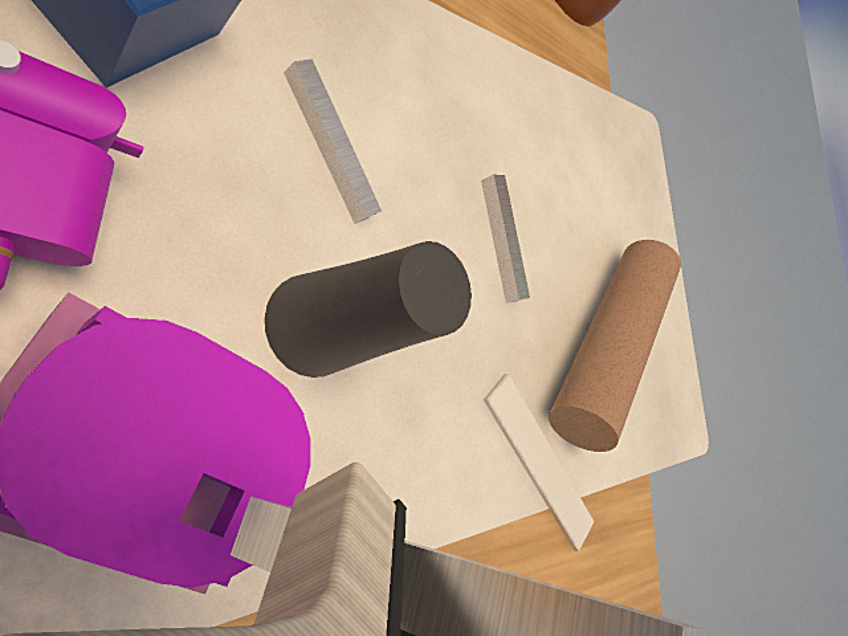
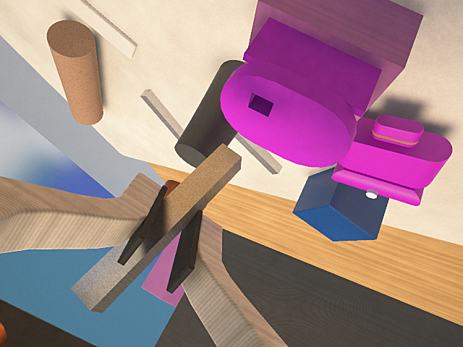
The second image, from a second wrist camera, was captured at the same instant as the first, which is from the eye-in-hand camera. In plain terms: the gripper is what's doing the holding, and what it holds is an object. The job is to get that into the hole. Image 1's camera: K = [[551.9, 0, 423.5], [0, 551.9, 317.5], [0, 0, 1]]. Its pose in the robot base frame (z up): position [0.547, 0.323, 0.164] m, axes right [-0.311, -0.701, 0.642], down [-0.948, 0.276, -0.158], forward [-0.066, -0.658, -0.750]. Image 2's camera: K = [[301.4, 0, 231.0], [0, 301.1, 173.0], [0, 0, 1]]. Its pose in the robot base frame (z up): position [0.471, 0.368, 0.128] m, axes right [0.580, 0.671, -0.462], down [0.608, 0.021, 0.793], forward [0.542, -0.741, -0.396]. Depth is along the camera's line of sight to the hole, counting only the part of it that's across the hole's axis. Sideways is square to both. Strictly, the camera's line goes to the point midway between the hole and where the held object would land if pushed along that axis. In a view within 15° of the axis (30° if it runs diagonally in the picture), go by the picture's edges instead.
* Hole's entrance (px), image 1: (213, 505)
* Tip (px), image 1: (262, 529)
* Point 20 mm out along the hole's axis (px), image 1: (260, 518)
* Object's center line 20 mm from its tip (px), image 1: (362, 565)
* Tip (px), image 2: (231, 156)
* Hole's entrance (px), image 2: (260, 105)
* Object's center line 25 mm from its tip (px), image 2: (176, 212)
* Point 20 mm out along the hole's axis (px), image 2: (234, 147)
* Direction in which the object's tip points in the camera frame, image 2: [0.65, -0.66, 0.38]
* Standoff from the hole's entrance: 24.0 mm
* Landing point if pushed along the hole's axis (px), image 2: (263, 103)
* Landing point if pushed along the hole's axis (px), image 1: (204, 511)

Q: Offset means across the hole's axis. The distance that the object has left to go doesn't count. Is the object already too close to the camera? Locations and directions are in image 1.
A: Yes

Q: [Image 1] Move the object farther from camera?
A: Yes

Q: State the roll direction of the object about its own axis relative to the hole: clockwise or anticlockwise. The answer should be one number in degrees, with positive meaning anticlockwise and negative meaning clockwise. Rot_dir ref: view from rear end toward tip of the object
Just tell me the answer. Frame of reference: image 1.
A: 8

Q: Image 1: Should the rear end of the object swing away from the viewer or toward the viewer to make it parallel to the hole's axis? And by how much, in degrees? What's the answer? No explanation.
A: 13 degrees toward

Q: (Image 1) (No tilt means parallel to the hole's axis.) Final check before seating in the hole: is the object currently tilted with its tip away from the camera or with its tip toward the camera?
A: It is tilted with its tip 13° toward the camera.

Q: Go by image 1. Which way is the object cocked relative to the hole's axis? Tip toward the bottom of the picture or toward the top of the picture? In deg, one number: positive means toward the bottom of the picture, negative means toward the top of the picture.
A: -2

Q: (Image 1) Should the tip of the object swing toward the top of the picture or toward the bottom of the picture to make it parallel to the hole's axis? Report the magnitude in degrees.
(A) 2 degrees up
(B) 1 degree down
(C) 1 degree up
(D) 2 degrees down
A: D

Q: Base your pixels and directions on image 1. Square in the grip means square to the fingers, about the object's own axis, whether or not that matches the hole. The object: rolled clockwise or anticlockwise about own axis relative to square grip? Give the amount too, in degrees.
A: 28 degrees anticlockwise

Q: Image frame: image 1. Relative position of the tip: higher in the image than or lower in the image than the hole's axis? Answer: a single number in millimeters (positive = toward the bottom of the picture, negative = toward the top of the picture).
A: 1.4

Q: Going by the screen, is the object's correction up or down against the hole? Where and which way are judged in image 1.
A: The correction is up on the screen.

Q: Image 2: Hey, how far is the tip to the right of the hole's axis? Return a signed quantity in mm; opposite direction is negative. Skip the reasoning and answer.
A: 0.7
